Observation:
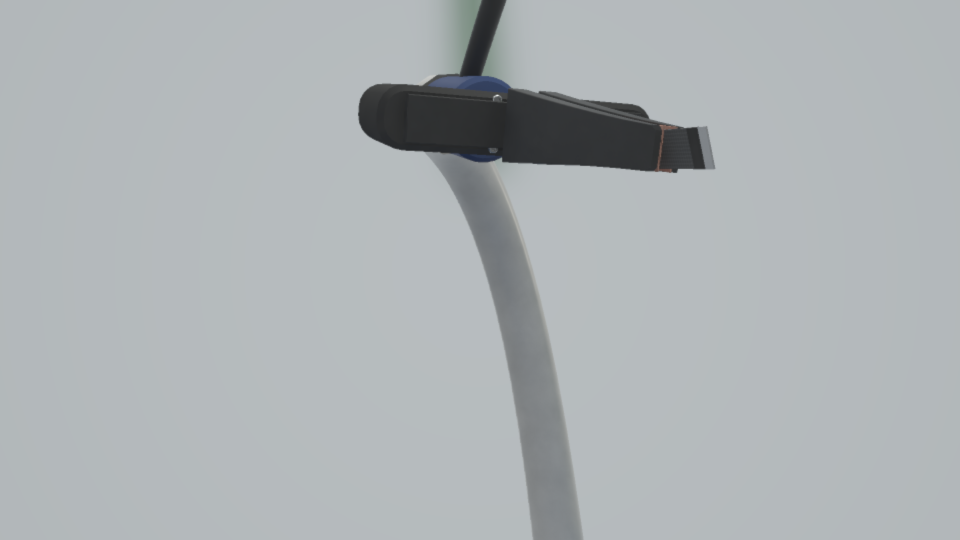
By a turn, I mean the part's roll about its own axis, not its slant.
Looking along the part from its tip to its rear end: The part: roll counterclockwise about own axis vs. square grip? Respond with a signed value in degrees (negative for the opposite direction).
19.2
